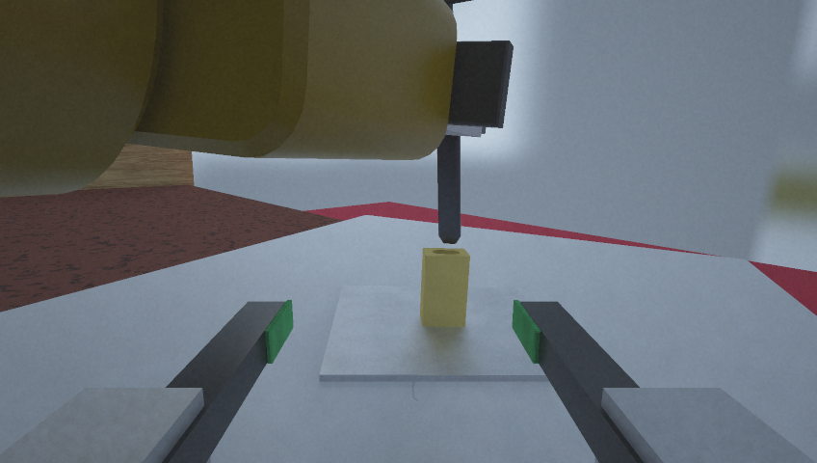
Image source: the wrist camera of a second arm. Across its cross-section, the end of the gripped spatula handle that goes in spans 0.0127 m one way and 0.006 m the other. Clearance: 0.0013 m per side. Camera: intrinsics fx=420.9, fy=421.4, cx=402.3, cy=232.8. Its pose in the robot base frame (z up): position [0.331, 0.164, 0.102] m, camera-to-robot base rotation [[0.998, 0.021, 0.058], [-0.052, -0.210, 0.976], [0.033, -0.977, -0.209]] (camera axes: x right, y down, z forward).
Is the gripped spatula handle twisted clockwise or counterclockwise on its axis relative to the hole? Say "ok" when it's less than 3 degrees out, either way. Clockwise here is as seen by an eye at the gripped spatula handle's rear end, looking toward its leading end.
Clockwise
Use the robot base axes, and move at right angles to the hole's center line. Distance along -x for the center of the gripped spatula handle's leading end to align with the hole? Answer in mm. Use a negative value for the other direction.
2.4
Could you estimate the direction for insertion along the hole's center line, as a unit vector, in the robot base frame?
[0.00, 0.00, -1.00]
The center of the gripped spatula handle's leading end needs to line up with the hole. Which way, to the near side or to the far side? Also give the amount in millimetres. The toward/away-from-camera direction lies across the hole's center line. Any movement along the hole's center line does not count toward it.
Unclear from this view: somewhere between 11.0 mm to the near side and 1.0 mm to the near side. I'd look again from closer, or from another side.
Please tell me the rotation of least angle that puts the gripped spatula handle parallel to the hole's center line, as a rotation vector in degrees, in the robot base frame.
[0, 4, 0]
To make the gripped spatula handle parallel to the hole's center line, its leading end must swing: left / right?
Left
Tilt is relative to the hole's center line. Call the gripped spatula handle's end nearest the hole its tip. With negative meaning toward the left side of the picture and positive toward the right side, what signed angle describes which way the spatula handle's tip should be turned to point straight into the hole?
-3.8°
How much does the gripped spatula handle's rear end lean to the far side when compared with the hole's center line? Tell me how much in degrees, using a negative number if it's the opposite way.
-0.9
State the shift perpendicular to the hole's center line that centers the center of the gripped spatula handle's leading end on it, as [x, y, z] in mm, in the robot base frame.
[-2.4, -2.8, 0.0]
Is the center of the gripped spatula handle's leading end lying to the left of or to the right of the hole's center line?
Right
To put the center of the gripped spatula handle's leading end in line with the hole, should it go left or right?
Left
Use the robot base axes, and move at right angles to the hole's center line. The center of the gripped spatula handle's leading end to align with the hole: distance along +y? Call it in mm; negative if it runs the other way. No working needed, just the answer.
-2.8
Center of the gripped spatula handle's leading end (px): [449, 243]
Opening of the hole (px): [445, 251]
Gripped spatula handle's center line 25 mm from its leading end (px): [449, 198]
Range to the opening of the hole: 23.5 cm
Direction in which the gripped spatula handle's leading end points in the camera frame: [0.03, 0.98, 0.22]
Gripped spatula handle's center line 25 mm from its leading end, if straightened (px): [452, 198]
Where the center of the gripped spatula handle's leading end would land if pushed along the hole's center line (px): [449, 250]
